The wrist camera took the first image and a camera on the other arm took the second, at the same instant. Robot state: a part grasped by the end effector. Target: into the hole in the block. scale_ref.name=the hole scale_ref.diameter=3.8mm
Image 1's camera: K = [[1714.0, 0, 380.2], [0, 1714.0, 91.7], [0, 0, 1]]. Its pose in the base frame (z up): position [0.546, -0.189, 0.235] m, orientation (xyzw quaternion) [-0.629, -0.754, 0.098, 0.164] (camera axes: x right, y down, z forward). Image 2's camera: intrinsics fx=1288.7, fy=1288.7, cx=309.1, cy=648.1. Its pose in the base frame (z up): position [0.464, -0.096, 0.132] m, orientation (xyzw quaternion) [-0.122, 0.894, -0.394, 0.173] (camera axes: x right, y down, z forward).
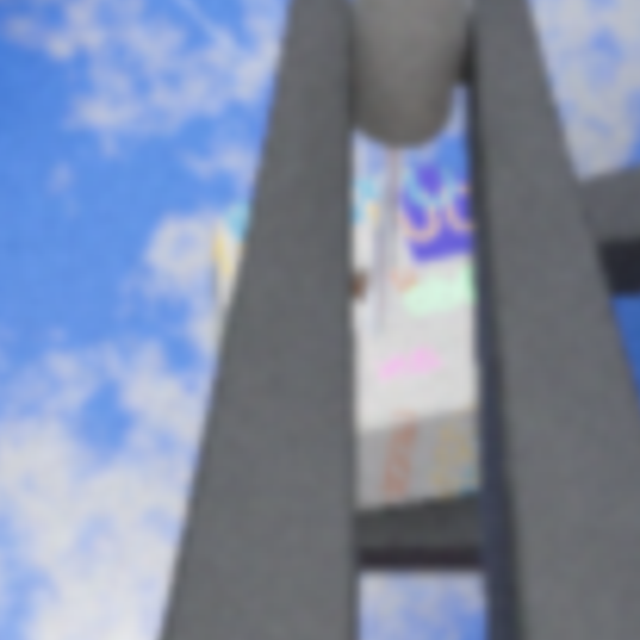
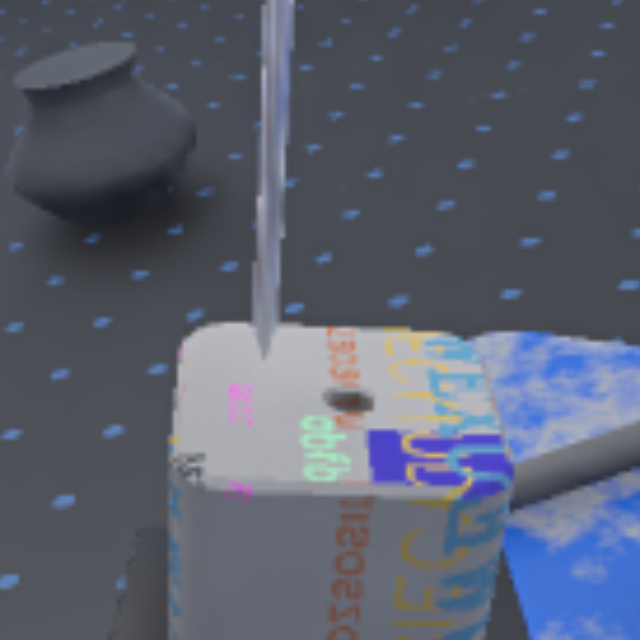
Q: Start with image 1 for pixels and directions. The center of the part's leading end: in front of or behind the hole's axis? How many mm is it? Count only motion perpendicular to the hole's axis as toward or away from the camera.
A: In front, 7.0 mm

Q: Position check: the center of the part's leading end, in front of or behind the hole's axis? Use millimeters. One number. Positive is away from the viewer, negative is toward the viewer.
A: -7.0
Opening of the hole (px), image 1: (367, 283)
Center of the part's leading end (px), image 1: (373, 340)
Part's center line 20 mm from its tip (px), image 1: (386, 220)
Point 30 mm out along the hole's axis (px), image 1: (386, 90)
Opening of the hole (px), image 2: (351, 398)
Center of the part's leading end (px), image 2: (263, 359)
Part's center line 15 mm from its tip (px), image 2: (272, 166)
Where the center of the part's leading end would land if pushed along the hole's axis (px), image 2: (262, 386)
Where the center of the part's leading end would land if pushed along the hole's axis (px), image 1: (371, 353)
